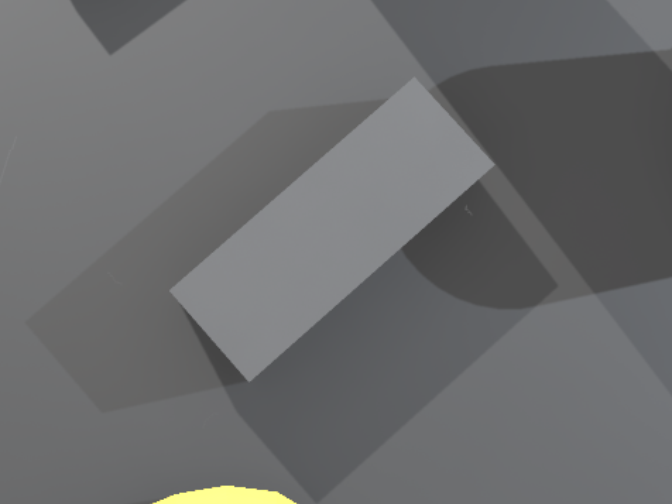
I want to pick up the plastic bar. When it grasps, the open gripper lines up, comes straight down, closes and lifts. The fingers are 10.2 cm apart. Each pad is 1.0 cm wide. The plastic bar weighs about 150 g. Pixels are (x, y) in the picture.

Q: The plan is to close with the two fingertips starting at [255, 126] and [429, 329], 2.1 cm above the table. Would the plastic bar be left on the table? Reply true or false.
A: false
